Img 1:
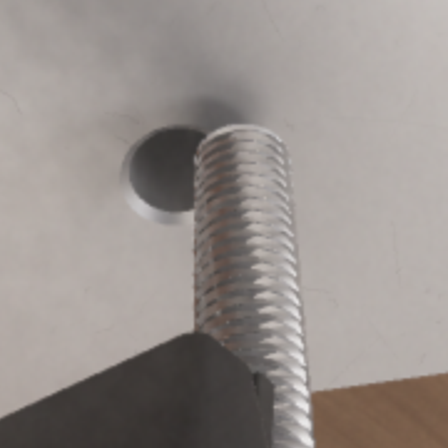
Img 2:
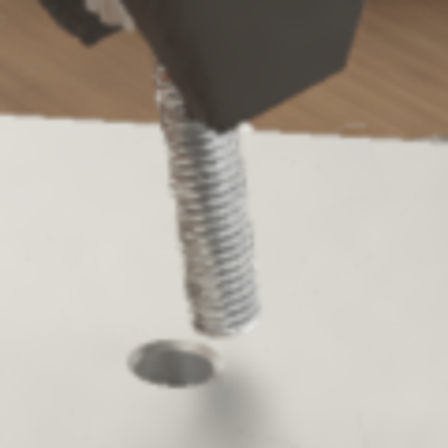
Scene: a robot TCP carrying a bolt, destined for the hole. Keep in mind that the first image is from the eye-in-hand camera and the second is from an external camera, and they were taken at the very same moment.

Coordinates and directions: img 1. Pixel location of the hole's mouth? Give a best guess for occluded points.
x=180, y=176
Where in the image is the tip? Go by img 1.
x=242, y=159
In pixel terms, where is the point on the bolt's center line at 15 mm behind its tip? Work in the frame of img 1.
x=248, y=292
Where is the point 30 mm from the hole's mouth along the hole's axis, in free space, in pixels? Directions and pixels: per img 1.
x=233, y=425
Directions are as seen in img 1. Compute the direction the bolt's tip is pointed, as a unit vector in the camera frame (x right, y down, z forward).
[-0.09, -0.73, 0.68]
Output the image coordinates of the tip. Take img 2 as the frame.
x=225, y=319
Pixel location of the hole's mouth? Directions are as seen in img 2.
x=175, y=362
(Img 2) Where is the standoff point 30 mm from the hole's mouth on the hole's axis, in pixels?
x=184, y=101
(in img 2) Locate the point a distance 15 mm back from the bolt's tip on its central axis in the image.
x=210, y=200
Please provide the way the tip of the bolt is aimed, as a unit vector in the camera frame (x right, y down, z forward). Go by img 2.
[0.09, 0.85, 0.52]
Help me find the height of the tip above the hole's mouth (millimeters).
3.7
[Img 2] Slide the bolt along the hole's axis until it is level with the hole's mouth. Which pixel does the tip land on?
x=224, y=349
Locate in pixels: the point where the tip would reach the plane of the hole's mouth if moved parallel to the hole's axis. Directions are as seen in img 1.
x=235, y=136
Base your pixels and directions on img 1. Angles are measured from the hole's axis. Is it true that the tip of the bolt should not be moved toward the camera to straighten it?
Yes
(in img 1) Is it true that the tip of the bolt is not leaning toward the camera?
No
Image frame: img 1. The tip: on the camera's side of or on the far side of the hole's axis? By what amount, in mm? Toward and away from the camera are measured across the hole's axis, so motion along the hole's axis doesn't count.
2.6 mm to the camera's side
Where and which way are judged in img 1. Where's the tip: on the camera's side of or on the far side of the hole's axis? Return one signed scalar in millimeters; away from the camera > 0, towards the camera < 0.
-2.6
